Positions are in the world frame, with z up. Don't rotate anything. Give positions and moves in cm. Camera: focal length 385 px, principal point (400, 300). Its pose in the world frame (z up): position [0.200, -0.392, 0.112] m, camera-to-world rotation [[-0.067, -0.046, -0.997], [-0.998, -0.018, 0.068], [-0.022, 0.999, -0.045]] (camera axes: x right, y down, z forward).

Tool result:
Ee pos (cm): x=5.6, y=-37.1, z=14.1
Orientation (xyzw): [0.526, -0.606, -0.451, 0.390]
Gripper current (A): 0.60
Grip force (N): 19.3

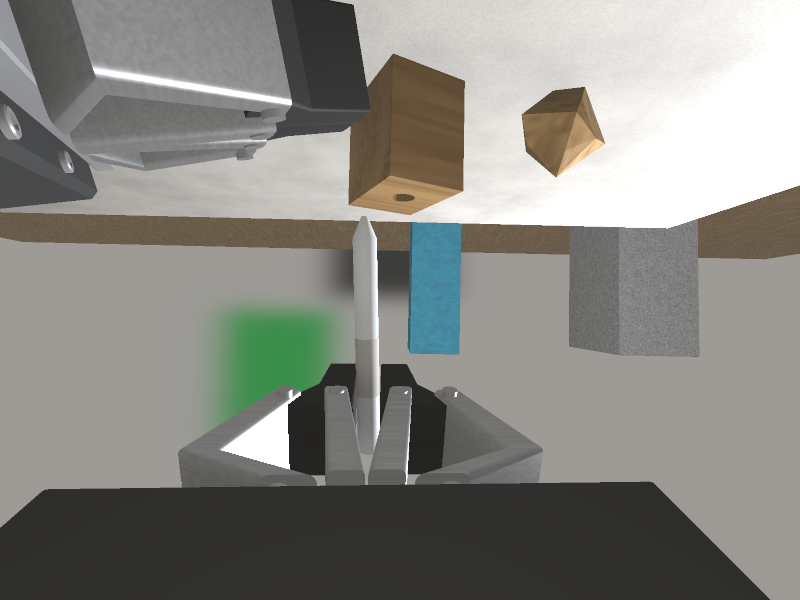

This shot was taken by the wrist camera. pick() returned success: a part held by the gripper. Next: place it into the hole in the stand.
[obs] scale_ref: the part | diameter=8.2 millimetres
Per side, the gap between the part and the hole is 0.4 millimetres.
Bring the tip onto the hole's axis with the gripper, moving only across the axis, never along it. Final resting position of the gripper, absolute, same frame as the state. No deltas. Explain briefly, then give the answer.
Now at x=5.6, y=-37.1, z=14.1
Move by x=-1.2, y=-1.2, z=0.0
x: 5.6 - 1.2 = 4.4
y: -37.1 - 1.2 = -38.3
z: 14.1 + 0.0 = 14.1
Final answer: x=4.4, y=-38.3, z=14.1
